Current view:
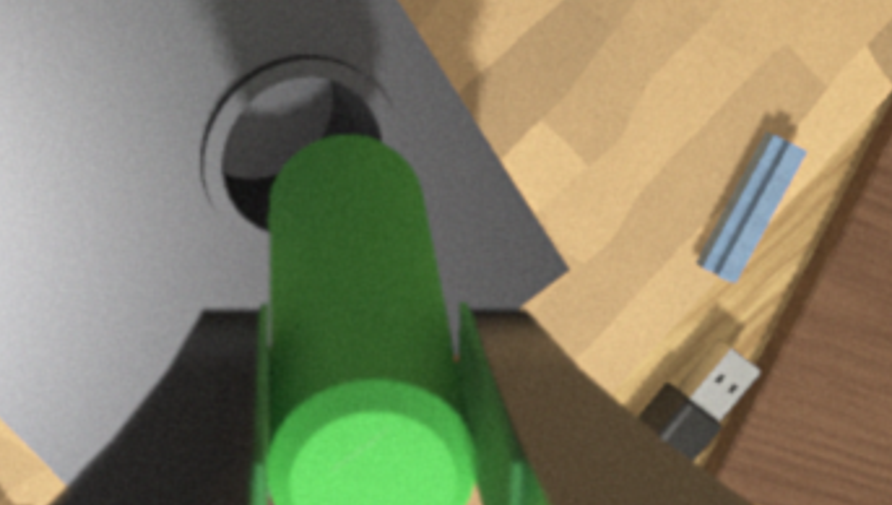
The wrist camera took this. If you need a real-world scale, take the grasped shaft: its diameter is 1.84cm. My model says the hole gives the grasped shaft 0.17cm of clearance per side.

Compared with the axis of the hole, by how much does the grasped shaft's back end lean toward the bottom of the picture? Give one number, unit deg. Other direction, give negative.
0

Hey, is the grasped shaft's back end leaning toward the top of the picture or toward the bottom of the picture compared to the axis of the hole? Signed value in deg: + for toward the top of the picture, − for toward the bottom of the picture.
0

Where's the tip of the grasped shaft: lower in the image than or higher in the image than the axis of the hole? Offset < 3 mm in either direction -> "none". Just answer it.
none

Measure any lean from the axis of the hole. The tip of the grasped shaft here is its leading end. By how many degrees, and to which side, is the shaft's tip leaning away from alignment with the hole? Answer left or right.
16 degrees, right

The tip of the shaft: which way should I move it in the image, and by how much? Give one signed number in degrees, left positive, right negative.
16°

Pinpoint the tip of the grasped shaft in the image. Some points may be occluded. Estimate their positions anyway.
(346, 201)

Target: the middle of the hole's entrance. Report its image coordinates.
(303, 159)

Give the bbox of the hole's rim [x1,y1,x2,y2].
[221, 77, 382, 236]

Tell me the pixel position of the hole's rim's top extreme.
(302, 77)

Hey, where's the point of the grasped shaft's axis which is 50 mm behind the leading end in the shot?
(366, 409)

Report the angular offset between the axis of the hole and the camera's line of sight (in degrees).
27°

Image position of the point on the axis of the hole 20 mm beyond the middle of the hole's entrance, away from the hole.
(351, 217)

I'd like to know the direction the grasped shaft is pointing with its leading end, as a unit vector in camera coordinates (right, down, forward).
[-0.02, -0.48, 0.88]

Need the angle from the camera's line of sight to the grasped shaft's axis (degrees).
23°

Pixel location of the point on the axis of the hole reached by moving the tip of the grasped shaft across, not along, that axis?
(346, 211)

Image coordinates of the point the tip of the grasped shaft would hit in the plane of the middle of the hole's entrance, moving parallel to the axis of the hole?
(302, 149)
